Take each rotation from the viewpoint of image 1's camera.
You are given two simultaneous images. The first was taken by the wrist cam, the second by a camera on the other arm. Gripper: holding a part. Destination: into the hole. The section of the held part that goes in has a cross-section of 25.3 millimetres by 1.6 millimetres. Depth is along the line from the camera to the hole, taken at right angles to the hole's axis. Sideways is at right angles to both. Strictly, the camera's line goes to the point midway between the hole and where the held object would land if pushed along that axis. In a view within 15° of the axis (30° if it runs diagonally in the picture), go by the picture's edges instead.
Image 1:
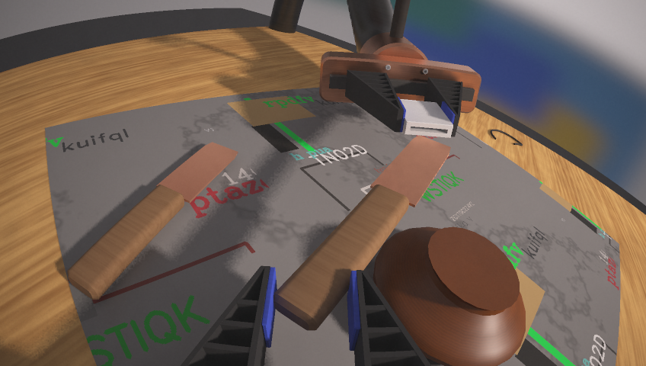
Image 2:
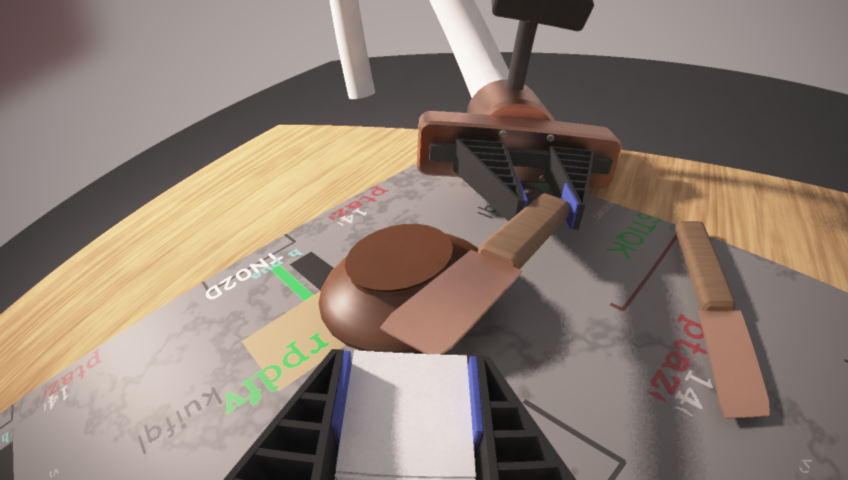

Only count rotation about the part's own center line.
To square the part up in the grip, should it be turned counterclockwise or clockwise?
Clockwise
